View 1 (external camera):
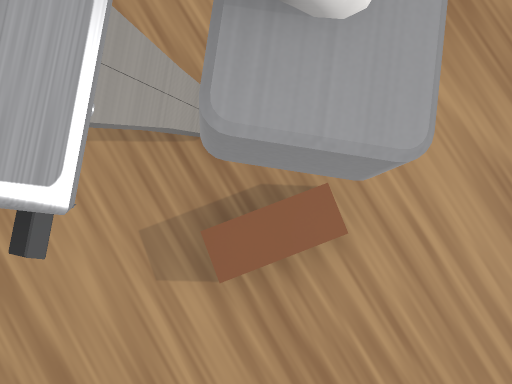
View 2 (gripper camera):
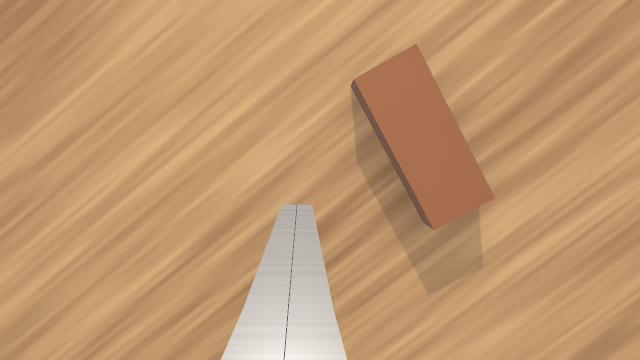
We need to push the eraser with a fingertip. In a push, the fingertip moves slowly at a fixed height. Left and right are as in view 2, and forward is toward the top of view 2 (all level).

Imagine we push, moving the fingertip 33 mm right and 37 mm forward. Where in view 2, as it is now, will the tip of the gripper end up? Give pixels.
(408, 90)

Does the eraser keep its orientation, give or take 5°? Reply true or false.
false
